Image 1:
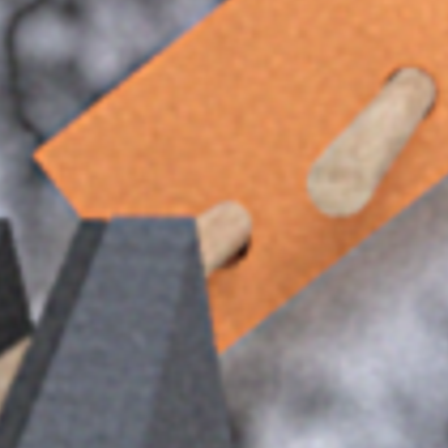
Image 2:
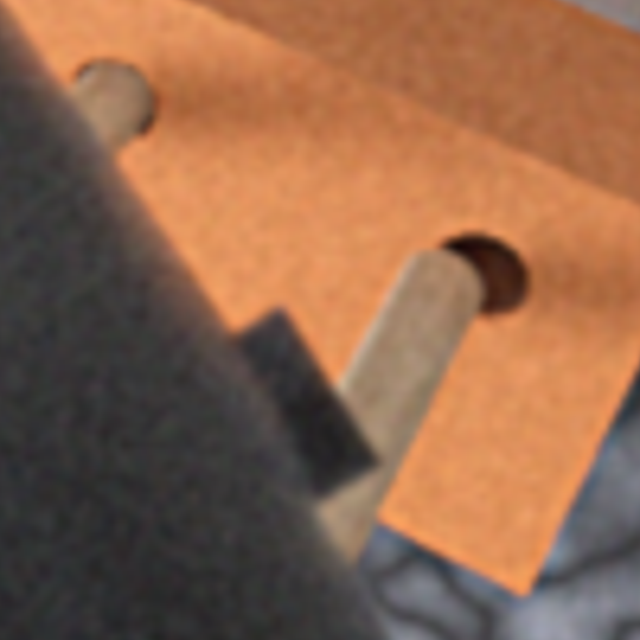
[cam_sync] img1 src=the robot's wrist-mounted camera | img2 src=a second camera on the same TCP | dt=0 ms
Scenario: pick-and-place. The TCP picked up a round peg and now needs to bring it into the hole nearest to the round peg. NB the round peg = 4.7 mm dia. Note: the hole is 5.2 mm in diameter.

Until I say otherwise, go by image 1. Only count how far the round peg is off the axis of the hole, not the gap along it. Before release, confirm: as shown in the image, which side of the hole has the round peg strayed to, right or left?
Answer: Right
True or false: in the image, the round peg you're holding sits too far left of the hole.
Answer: False
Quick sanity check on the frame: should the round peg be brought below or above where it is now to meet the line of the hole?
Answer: Below
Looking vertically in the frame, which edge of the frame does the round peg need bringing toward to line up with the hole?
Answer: The bottom edge
